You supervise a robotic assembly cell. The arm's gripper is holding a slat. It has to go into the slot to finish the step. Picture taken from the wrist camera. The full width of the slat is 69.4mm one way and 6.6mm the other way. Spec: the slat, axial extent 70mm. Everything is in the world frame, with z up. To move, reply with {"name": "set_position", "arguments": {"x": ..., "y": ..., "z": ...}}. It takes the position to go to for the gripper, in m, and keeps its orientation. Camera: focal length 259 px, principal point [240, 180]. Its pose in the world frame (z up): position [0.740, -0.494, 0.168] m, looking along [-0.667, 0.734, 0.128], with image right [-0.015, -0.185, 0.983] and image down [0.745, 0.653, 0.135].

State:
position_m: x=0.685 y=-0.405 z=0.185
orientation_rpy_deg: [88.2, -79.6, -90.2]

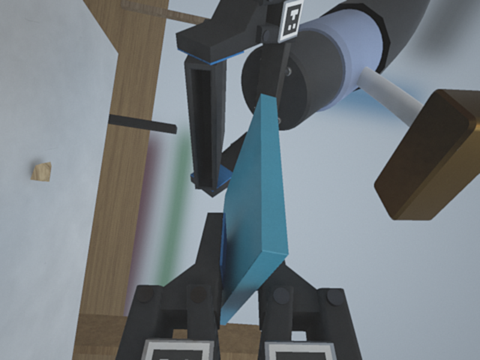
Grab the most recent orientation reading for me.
[88.2, -79.6, -90.2]
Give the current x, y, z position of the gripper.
x=0.685 y=-0.405 z=0.185
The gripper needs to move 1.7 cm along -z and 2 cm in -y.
{"name": "set_position", "arguments": {"x": 0.685, "y": -0.425, "z": 0.168}}
